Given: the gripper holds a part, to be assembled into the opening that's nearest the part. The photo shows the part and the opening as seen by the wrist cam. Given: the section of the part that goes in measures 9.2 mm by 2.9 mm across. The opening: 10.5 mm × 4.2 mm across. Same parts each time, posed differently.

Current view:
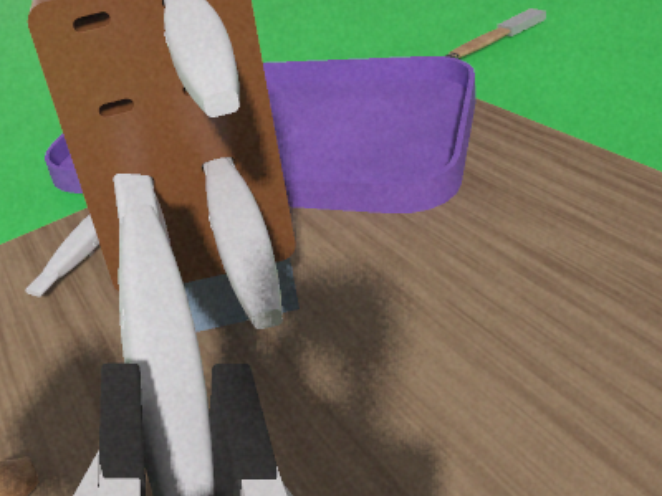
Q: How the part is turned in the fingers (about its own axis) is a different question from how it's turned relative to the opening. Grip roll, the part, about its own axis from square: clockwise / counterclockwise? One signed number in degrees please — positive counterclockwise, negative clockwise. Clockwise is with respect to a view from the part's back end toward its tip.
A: -12

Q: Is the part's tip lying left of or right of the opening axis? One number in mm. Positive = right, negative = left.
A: 2.6

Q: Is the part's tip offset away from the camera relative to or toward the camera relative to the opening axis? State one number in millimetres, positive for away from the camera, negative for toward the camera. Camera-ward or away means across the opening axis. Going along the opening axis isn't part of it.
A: -2.7

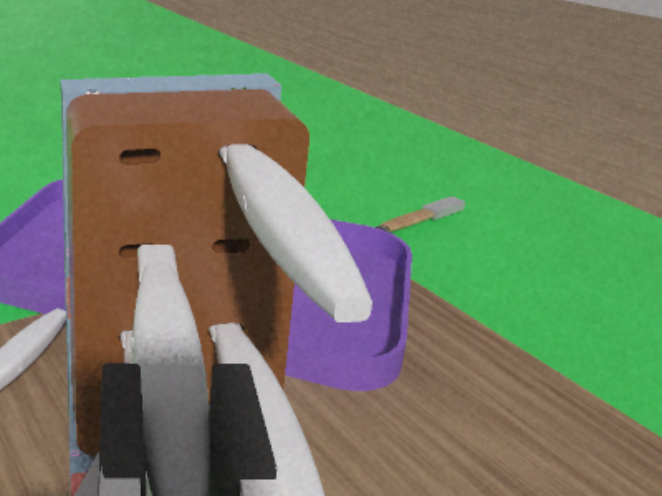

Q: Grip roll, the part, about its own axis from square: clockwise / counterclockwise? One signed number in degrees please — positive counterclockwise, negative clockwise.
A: 0

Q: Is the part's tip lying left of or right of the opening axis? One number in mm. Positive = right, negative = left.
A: 4.3

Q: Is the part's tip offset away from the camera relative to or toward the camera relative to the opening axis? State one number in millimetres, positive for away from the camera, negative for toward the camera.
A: -5.1

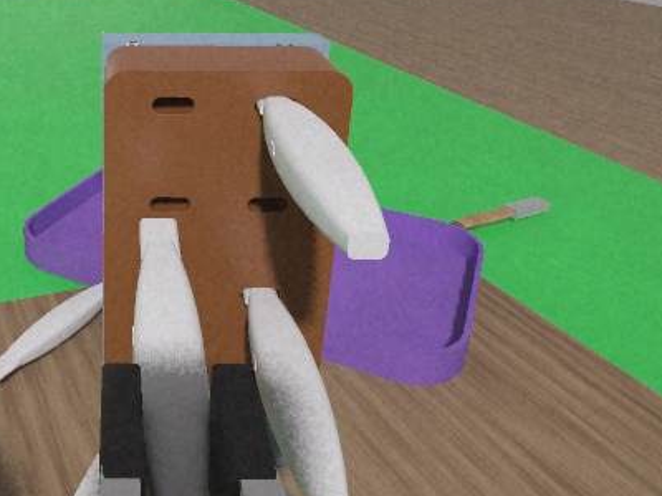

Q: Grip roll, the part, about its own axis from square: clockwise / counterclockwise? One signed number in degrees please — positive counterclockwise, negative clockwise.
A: 0

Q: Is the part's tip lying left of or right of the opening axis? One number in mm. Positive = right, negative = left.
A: -3.6

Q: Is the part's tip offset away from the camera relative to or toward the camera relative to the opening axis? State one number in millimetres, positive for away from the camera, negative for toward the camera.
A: -0.9

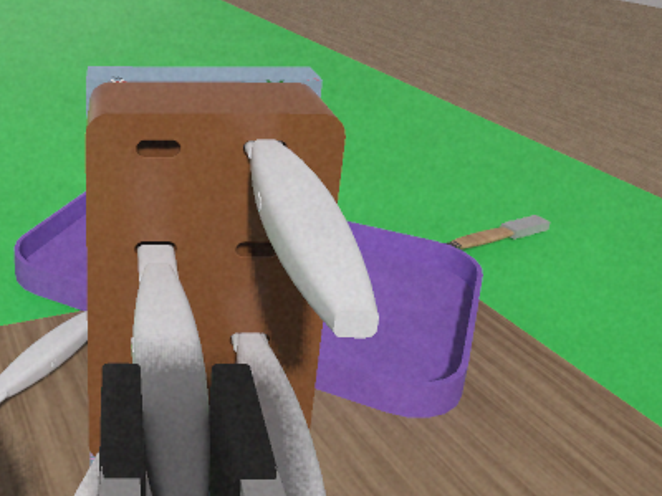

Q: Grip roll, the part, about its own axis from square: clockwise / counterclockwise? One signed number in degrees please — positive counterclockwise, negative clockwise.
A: 0

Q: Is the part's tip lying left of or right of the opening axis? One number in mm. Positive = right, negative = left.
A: 0.0

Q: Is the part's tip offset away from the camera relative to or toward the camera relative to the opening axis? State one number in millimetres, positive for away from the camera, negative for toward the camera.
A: 0.0

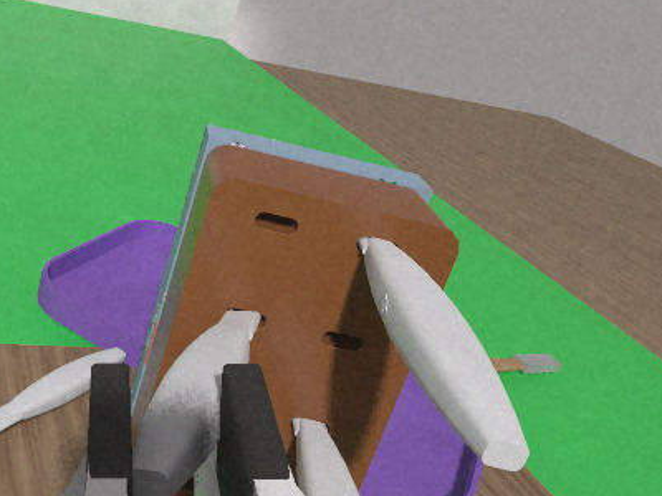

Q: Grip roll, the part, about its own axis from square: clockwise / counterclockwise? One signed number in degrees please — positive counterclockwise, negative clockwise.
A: 4

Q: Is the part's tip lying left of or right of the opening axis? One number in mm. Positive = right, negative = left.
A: -0.6

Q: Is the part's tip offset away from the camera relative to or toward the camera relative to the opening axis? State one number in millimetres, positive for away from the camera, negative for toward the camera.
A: -2.1

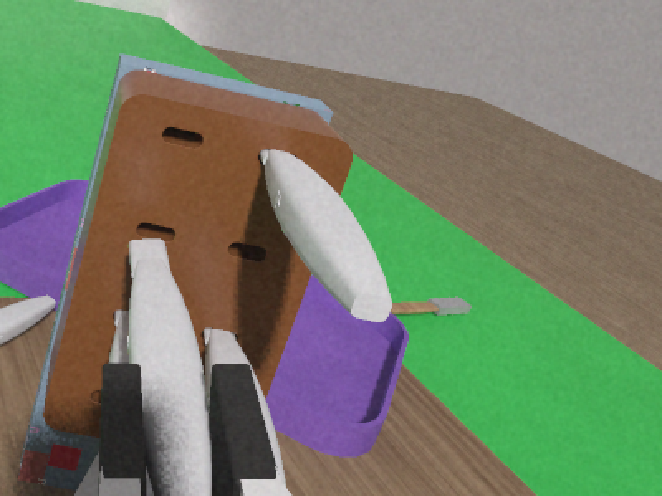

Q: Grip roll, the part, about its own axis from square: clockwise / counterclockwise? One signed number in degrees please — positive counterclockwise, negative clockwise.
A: 0

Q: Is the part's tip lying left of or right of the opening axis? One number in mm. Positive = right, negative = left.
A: -2.7

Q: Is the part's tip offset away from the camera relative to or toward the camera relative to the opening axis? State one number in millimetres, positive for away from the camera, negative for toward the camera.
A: -2.5

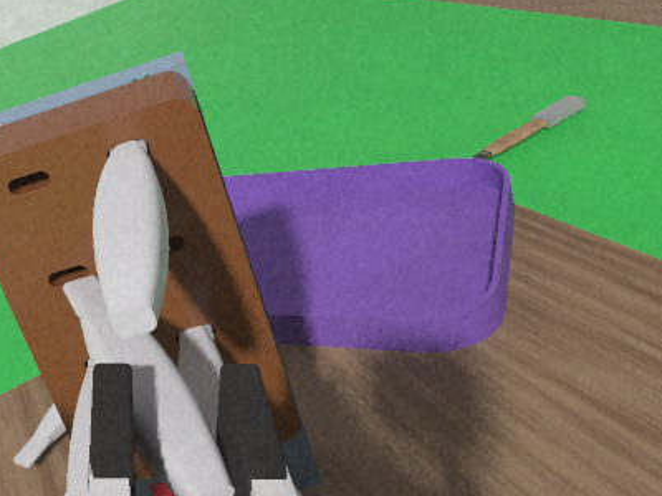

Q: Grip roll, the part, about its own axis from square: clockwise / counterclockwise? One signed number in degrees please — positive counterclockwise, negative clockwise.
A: 10

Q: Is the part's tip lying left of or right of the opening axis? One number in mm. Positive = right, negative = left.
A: 3.2

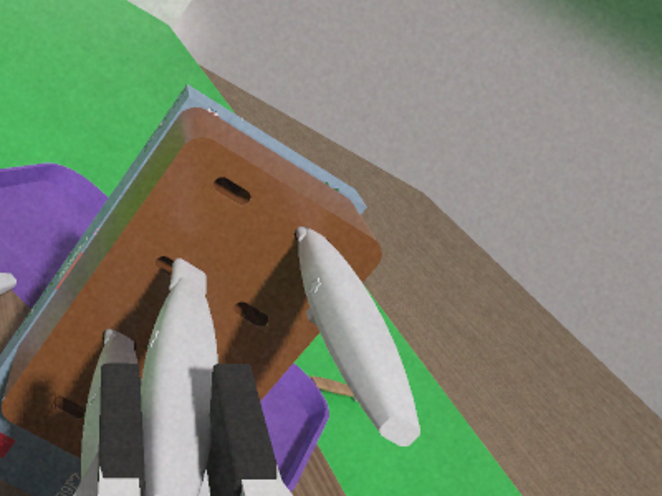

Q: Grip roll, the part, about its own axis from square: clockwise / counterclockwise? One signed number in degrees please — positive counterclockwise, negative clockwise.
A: -30

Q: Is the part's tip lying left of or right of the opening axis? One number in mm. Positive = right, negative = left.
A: 4.2

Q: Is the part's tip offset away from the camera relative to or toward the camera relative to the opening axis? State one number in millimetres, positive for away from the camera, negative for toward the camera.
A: -5.2
